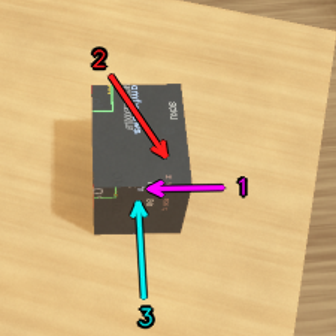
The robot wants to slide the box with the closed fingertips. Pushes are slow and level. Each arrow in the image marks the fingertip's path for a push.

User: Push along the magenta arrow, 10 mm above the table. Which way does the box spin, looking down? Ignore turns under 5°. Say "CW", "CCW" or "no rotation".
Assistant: CW

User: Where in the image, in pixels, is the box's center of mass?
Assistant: (136, 160)

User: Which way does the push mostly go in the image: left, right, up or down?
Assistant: left
